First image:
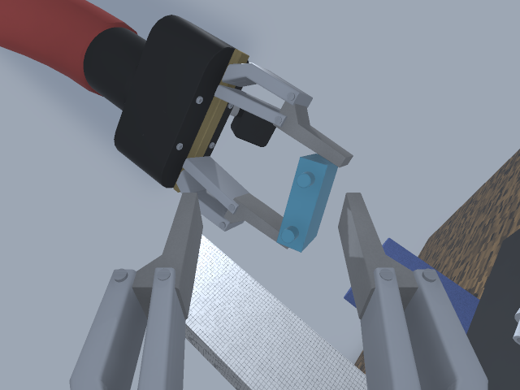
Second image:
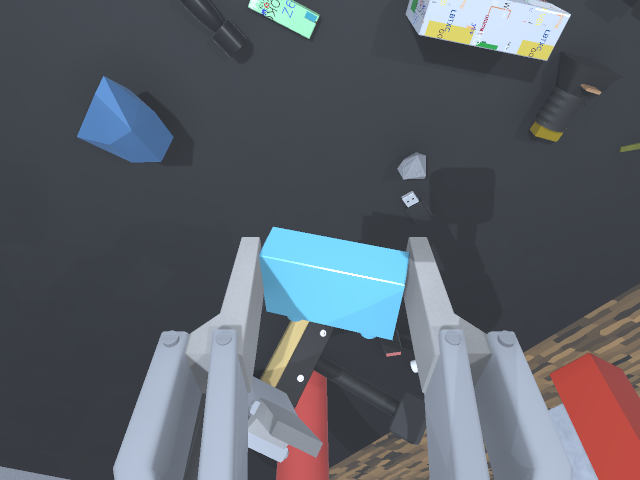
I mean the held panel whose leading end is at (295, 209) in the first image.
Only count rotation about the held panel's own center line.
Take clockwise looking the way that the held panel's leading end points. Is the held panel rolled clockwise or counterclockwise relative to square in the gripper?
clockwise
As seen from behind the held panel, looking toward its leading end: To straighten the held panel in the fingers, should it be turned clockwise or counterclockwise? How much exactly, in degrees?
15° counterclockwise
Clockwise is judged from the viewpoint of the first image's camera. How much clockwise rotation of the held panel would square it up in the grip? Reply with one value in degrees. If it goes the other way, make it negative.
15
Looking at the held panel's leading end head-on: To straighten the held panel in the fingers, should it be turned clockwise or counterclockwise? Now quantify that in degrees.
15° clockwise
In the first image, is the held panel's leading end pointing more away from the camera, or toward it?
toward
